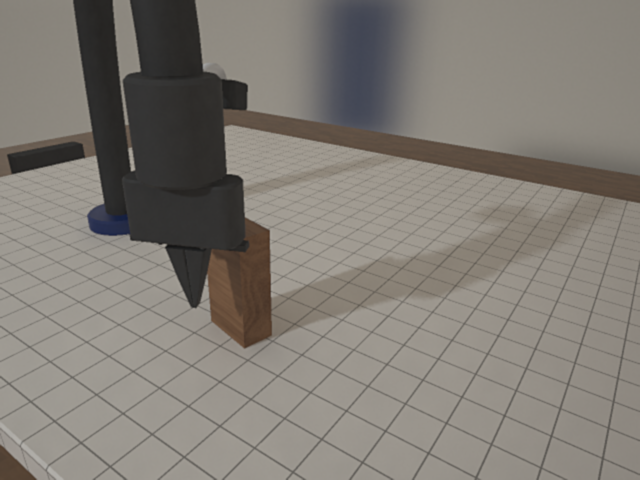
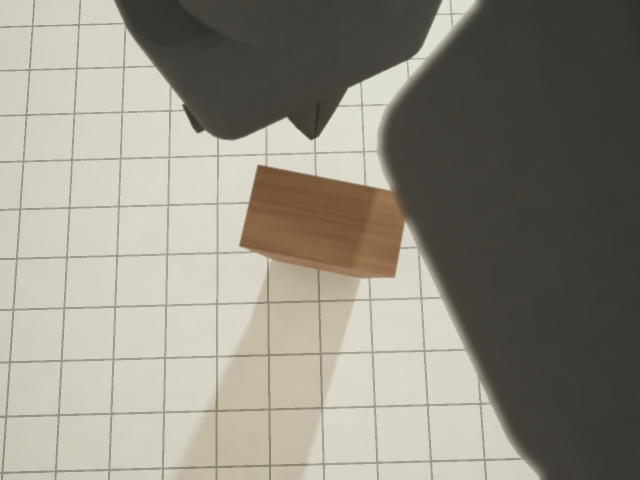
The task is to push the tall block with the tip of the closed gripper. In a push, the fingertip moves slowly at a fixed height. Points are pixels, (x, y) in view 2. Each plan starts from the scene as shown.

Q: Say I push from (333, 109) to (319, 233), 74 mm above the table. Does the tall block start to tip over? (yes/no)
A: yes

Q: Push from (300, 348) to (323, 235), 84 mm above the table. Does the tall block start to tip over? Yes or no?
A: Yes

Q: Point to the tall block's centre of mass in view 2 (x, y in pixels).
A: (324, 237)
